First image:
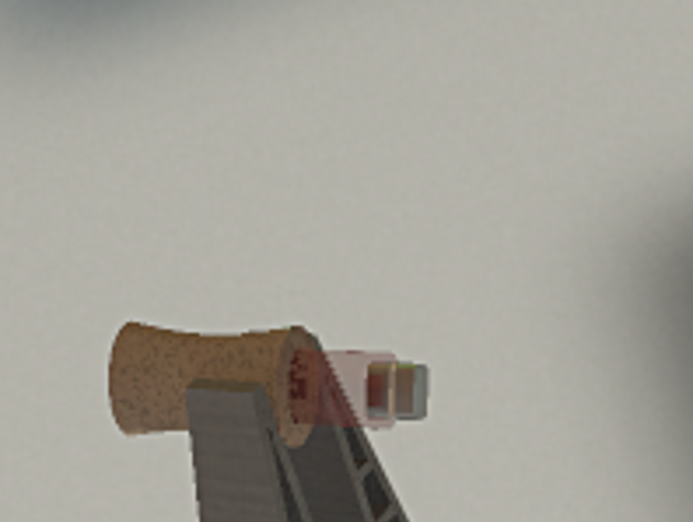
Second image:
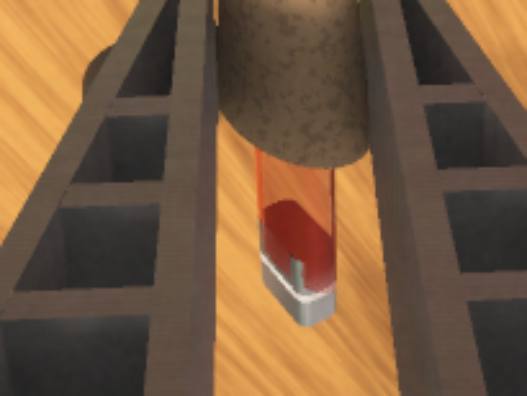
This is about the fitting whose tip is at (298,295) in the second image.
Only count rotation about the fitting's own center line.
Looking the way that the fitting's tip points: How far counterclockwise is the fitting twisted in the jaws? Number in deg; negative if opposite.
30

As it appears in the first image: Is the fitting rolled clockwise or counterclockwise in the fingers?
clockwise

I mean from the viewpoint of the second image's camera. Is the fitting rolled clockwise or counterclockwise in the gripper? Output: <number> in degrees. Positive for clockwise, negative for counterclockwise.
-30

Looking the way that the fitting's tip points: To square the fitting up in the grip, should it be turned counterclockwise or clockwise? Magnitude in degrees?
clockwise, 30°
